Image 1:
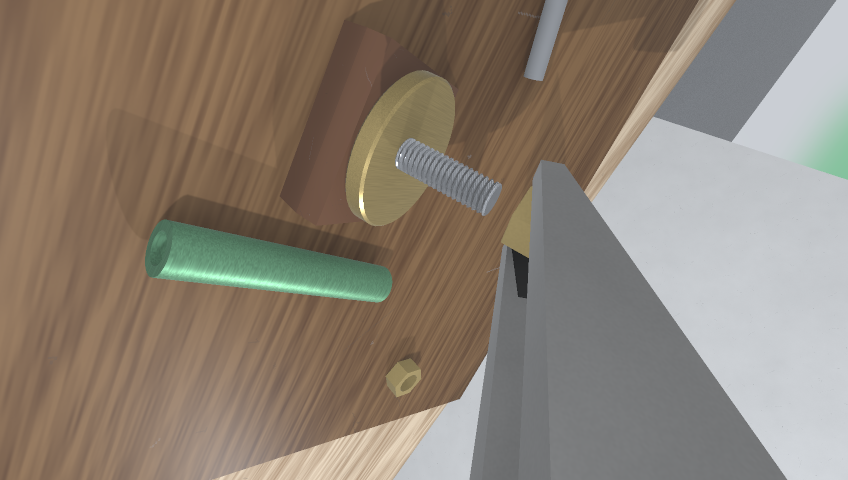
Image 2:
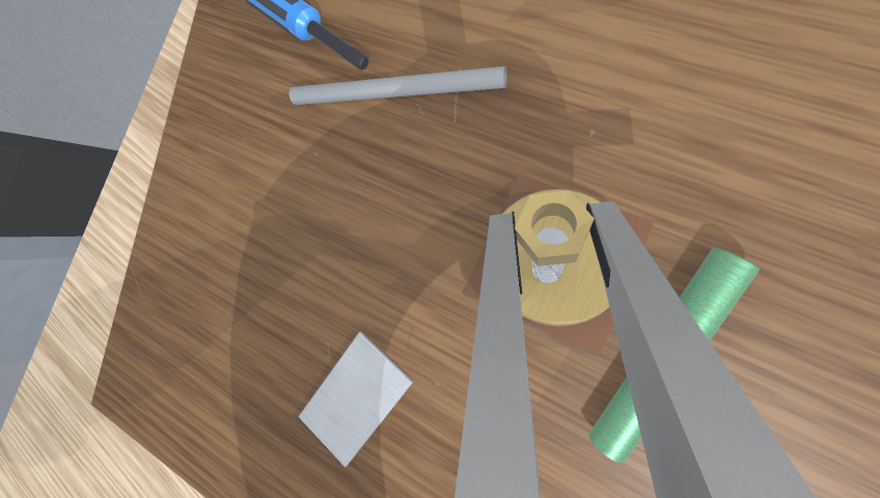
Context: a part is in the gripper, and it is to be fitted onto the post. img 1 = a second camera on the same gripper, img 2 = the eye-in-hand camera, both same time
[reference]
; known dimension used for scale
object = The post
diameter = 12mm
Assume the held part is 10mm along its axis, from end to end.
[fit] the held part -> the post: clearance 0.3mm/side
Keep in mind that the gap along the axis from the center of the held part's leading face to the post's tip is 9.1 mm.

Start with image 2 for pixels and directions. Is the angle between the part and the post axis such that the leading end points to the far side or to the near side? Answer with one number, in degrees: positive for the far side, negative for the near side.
0
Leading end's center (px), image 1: (518,213)
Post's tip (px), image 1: (493,200)
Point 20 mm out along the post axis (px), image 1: (550,230)
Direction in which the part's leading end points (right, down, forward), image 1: [-0.82, -0.49, 0.30]
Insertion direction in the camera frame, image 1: [-0.82, -0.49, 0.30]
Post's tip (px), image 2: (550,243)
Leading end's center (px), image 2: (552,234)
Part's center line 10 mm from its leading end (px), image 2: (553,223)
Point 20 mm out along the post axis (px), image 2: (553,223)
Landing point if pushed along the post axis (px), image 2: (550,243)
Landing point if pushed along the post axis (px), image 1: (493,200)
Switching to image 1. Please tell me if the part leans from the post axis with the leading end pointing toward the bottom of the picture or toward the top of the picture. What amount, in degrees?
0°
